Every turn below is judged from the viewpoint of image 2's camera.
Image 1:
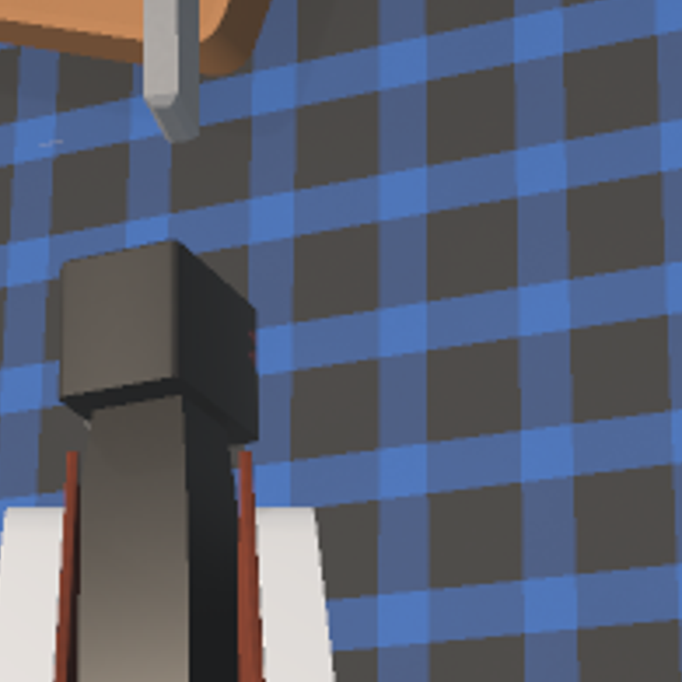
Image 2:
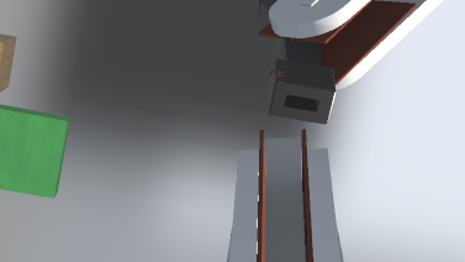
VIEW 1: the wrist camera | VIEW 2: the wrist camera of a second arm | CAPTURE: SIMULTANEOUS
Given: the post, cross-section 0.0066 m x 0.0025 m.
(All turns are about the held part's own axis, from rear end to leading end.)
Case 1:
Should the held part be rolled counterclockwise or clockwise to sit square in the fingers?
Counterclockwise
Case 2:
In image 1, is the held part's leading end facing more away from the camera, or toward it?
Away
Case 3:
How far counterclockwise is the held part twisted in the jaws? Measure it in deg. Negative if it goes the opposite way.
-26
